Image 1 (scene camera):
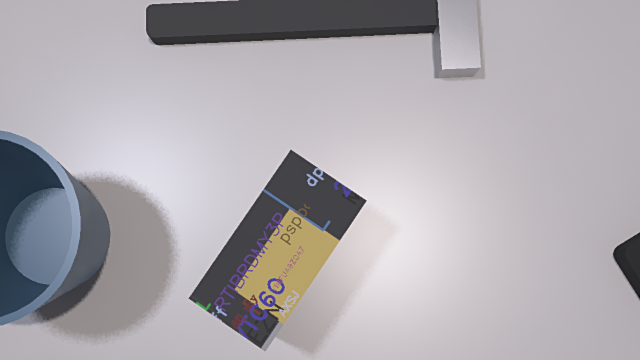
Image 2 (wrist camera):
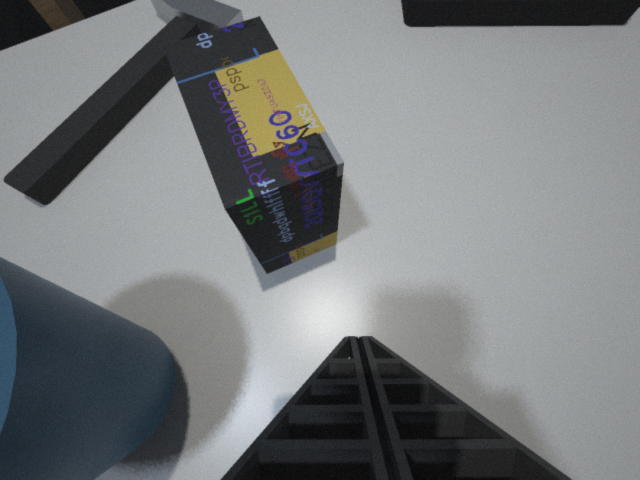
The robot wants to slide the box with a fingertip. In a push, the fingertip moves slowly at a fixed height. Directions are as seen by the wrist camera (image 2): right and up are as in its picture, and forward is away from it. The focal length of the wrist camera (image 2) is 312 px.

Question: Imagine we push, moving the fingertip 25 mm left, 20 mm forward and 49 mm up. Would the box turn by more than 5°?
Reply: No

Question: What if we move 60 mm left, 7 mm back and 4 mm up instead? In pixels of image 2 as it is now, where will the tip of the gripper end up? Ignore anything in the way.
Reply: (147, 339)

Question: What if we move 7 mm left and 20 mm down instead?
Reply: (333, 411)

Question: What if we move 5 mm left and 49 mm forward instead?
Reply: (334, 309)

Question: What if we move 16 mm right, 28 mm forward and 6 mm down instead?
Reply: (390, 335)
